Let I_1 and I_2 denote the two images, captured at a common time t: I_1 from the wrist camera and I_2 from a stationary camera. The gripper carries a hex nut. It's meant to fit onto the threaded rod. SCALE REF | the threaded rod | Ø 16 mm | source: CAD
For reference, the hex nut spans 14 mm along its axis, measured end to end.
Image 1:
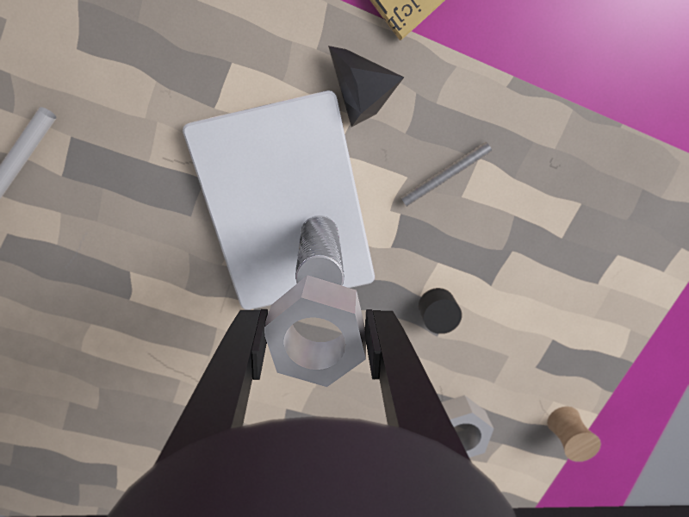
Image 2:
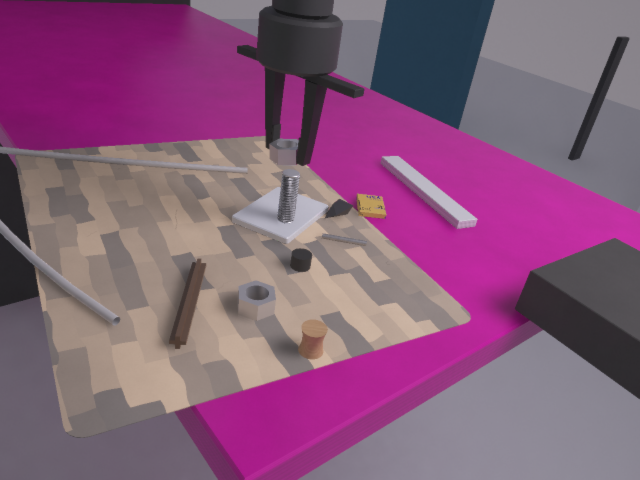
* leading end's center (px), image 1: (319, 318)
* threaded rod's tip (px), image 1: (319, 278)
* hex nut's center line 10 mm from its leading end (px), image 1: (316, 336)
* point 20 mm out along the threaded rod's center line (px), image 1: (319, 306)
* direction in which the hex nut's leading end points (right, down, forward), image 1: [0.05, -0.41, 0.91]
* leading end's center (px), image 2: (287, 159)
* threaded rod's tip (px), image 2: (291, 172)
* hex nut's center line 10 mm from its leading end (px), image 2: (287, 148)
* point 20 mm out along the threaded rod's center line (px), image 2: (293, 151)
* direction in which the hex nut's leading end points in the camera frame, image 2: [-0.03, 0.86, 0.50]
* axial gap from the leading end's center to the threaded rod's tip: 13.9 mm
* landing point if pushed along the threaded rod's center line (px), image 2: (285, 174)
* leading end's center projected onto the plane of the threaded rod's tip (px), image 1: (319, 297)
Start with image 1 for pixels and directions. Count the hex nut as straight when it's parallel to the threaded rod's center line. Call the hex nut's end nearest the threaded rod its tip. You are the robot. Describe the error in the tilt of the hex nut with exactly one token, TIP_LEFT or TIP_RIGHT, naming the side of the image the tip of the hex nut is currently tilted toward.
TIP_RIGHT
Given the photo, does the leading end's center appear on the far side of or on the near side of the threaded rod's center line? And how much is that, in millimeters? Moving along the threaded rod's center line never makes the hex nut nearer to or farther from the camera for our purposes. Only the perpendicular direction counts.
6.9 mm to the far side
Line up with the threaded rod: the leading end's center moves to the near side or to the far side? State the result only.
near side
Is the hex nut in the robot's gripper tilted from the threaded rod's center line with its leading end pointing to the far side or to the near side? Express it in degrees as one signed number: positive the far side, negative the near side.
-3
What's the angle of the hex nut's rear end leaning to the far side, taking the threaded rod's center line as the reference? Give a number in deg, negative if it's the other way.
3
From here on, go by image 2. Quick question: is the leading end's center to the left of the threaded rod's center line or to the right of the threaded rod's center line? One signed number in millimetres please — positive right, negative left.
-4.6
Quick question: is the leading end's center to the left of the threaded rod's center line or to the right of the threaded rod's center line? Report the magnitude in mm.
4.6 mm left
